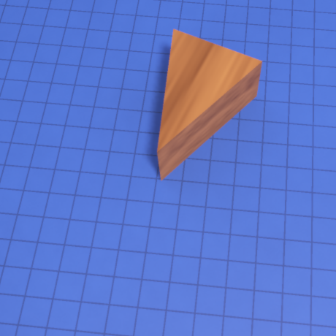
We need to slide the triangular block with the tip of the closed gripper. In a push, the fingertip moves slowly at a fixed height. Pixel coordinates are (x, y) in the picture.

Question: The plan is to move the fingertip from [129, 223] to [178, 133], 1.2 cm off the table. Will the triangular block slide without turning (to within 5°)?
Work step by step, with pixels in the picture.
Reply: In the picture, it goes mostly up.
The center of mass is at [198, 95].
The push's line passes through the center of mass.
Pushing up, through the center of mass, slides it with almost no turn.
Answer: Yes.
